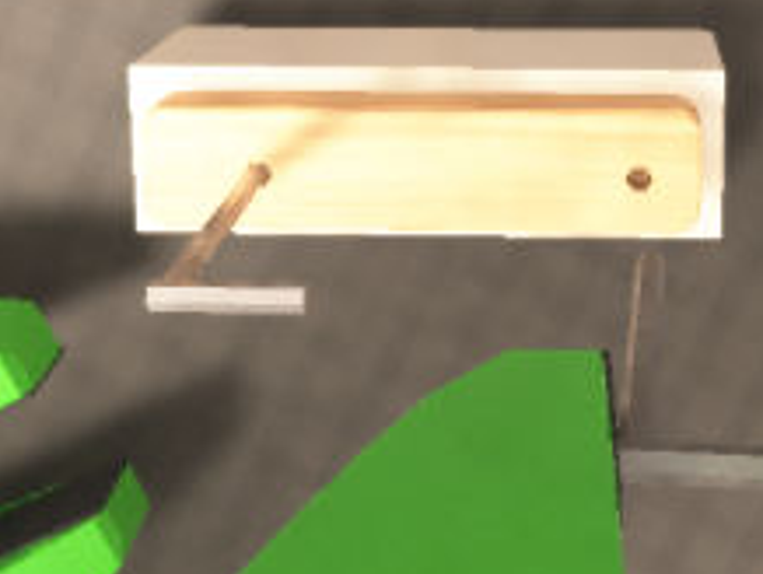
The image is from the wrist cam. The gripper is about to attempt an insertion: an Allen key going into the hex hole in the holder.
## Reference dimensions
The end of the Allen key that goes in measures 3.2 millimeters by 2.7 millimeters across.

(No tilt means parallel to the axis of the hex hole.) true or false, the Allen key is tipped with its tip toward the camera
false
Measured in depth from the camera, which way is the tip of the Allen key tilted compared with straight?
Away from the camera
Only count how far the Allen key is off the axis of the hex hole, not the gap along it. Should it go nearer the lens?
No
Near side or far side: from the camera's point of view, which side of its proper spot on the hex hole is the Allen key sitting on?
Near side
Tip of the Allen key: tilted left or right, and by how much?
Right by 3.1°
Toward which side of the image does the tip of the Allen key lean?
Right
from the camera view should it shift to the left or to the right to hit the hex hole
to the left
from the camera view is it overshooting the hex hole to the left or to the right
to the right
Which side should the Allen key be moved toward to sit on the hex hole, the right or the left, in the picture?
left
